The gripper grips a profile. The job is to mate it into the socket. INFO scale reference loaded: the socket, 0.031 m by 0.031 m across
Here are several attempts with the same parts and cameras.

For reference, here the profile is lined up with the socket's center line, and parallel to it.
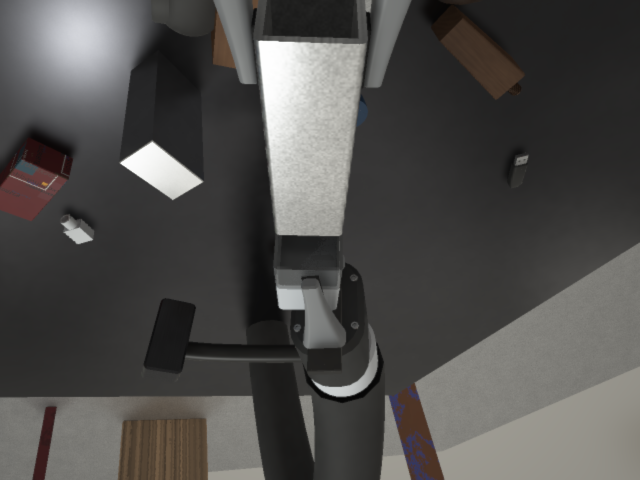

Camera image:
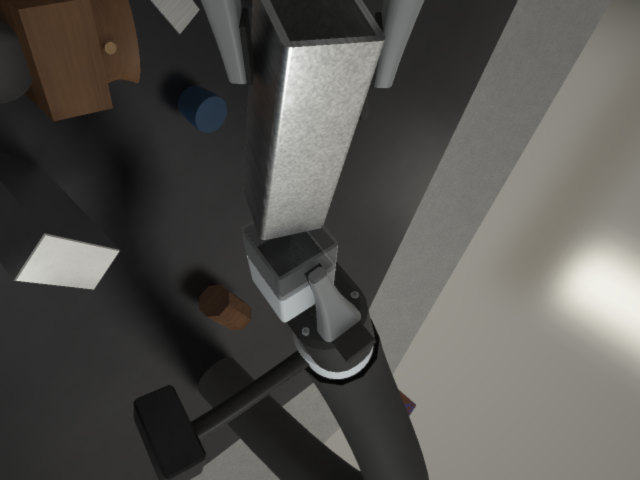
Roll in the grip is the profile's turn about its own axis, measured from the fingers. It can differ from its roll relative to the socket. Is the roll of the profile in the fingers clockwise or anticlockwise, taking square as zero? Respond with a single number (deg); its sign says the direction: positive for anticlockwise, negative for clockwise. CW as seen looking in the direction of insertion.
21
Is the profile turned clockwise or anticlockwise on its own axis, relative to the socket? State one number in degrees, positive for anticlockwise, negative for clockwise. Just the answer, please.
-15
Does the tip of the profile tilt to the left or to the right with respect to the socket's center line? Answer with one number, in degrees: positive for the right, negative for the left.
-9
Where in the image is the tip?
(283, 206)
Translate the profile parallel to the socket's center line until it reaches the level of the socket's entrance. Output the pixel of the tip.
(284, 222)
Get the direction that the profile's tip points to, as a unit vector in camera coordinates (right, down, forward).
[-0.18, 0.52, 0.84]

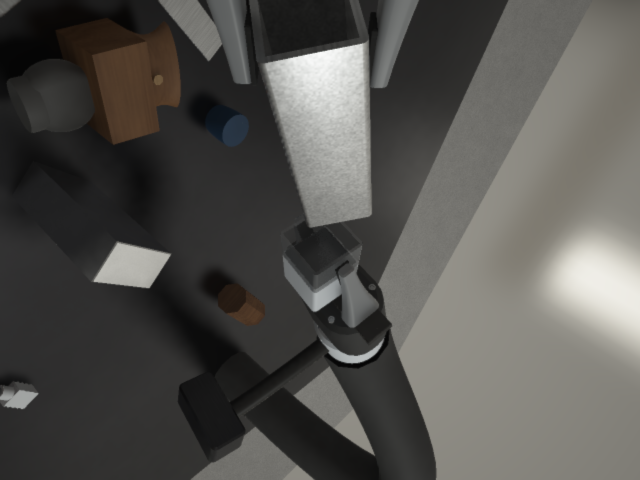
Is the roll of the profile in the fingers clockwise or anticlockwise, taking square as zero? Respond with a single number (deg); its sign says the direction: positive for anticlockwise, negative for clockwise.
9
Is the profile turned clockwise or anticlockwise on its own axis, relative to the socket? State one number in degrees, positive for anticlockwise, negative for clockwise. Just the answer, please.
-29
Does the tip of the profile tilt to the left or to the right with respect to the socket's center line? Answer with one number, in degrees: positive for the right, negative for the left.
7
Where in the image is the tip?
(334, 194)
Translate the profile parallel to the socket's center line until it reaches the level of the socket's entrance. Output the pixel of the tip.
(329, 247)
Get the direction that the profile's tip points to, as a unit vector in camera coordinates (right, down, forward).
[0.11, 0.43, 0.90]

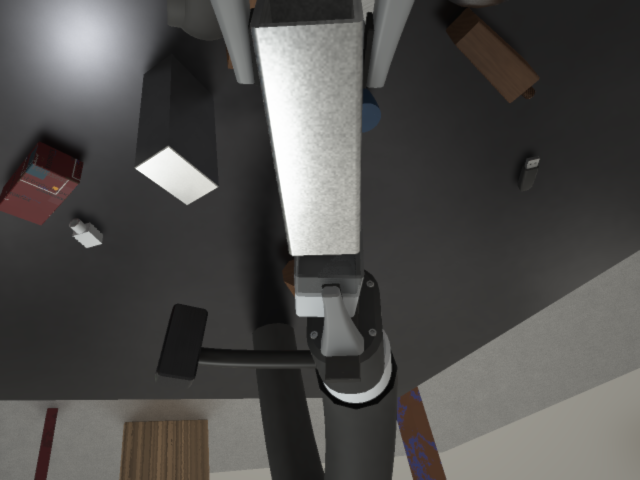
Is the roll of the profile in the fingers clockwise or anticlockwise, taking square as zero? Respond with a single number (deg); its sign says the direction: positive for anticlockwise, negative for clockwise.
0
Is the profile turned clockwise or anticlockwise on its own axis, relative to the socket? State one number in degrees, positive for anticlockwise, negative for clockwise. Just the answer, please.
0
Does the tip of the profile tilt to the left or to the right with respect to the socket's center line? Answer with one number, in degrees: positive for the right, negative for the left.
6
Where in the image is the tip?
(324, 228)
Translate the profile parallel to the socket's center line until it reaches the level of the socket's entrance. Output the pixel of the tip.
(322, 260)
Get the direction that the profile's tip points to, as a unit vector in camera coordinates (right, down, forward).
[0.06, 0.66, 0.75]

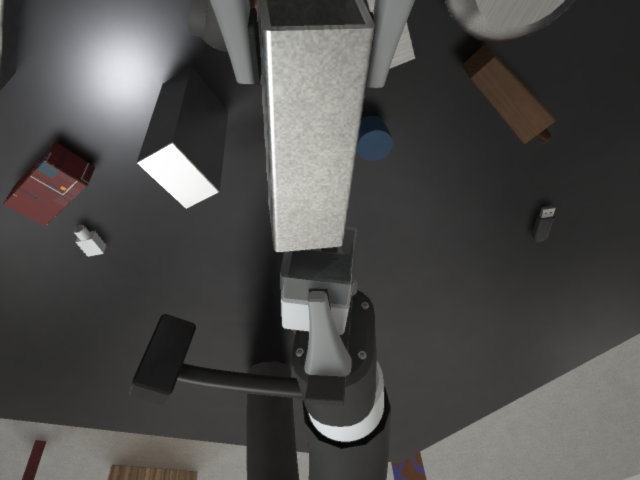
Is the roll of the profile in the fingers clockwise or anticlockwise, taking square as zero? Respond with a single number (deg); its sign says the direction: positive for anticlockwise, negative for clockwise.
9
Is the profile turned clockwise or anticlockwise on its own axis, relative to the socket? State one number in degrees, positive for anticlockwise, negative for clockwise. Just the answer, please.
15
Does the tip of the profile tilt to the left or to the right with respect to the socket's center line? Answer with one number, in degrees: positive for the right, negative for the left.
0
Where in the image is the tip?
(304, 222)
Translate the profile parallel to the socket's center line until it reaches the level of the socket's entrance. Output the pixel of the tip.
(303, 249)
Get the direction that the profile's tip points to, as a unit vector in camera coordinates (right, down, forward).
[-0.05, 0.62, 0.78]

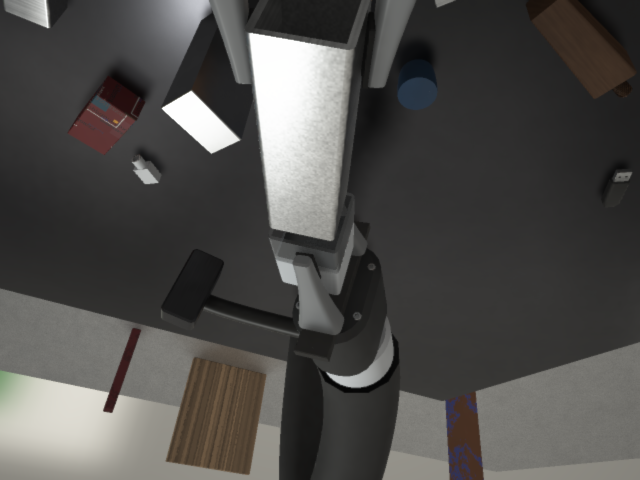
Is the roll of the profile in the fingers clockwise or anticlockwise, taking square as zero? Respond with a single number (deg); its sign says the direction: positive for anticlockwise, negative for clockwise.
-13
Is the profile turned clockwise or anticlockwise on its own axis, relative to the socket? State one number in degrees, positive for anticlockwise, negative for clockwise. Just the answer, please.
3
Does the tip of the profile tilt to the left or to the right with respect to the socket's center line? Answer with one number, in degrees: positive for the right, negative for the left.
-5
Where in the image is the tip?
(309, 207)
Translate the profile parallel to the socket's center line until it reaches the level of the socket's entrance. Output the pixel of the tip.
(310, 219)
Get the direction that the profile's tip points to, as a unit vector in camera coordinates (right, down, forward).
[-0.03, 0.52, 0.85]

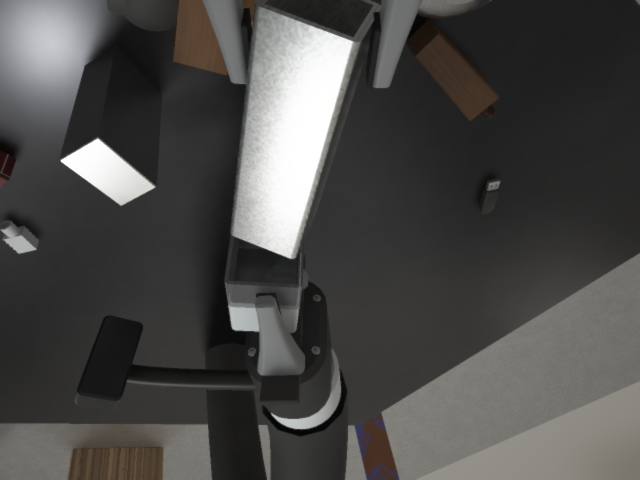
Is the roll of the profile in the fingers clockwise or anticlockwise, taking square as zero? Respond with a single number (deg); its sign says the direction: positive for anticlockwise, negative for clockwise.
-17
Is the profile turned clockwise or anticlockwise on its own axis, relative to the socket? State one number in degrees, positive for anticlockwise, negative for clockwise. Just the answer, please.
-18
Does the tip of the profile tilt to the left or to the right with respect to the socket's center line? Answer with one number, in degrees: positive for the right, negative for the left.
-7
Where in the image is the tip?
(274, 223)
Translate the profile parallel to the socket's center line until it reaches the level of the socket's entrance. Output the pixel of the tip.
(273, 242)
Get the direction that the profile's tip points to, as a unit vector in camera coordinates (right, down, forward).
[-0.22, 0.63, 0.75]

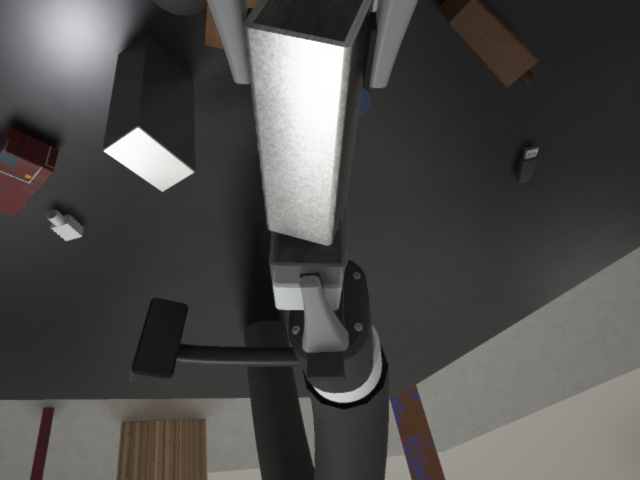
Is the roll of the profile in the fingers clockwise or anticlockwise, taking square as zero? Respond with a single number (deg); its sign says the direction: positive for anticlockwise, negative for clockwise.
-16
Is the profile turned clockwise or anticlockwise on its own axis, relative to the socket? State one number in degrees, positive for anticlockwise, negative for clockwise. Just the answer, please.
-16
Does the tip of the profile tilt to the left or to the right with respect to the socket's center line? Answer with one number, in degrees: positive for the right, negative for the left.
0
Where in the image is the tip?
(308, 211)
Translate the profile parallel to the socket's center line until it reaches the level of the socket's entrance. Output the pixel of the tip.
(308, 222)
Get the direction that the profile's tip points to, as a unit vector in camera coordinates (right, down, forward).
[-0.03, 0.55, 0.84]
